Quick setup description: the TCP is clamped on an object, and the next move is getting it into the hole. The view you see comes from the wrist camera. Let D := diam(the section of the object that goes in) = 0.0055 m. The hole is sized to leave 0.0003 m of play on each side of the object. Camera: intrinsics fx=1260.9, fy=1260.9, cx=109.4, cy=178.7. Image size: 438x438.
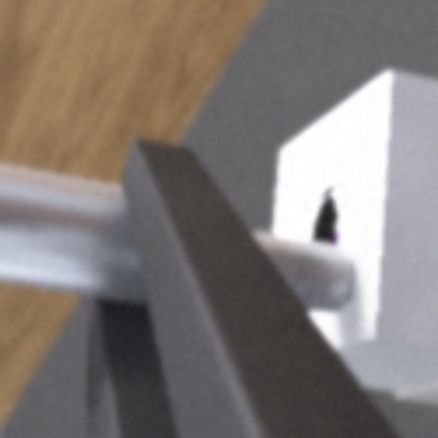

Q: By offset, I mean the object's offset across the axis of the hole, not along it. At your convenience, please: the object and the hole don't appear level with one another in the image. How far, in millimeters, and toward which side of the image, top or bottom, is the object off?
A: Toward the bottom, 3.9 mm
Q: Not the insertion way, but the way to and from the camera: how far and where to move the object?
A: 6.7 mm farther from the camera
